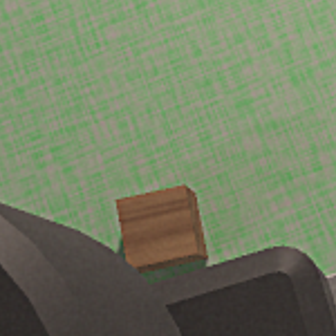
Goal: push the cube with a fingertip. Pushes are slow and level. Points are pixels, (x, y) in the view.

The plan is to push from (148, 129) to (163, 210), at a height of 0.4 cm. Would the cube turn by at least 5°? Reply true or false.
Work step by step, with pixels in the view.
In the view, it goes mostly down.
The center of mass is at (163, 229).
The push's line passes through the center of mass.
Pushing down, through the center of mass, slides it with almost no turn.
Answer: false
